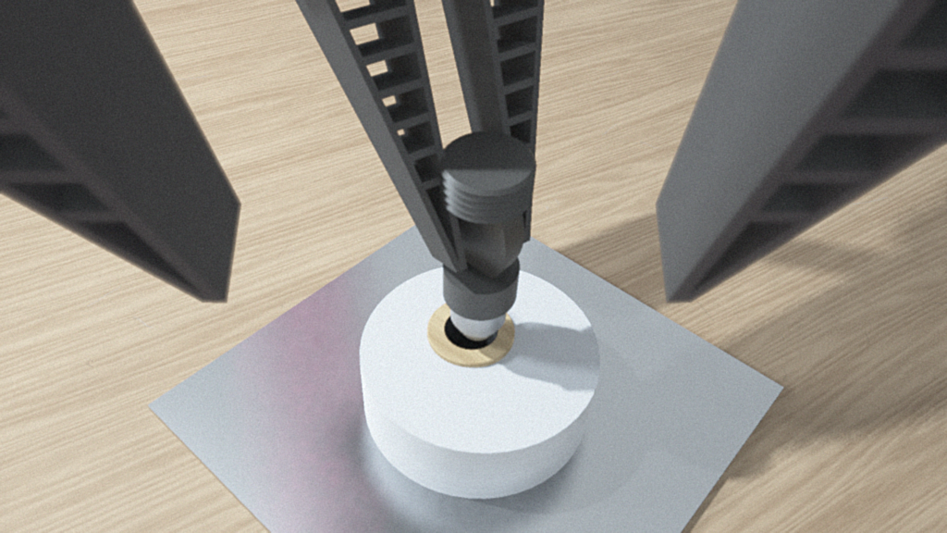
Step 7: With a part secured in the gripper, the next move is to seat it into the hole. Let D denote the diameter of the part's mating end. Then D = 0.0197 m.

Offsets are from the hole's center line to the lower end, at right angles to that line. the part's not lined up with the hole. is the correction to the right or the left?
to the left

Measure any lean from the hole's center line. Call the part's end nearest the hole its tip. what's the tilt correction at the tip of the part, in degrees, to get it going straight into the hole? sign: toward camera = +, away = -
+4°

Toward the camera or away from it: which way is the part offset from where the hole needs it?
Toward

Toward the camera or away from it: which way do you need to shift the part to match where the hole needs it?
Away

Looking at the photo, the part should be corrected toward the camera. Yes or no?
No
